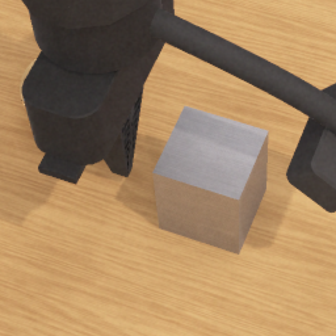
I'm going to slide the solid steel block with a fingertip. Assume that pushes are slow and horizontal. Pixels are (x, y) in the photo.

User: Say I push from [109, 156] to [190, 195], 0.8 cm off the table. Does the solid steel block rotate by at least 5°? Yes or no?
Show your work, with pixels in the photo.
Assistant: In the photo, it goes mostly right.
The center of mass is at [212, 181]. Projected to the push's height, it's at [213, 201].
The push's line passes through the center of mass.
Pushing right, through the center of mass, slides it with almost no turn.
Answer: No
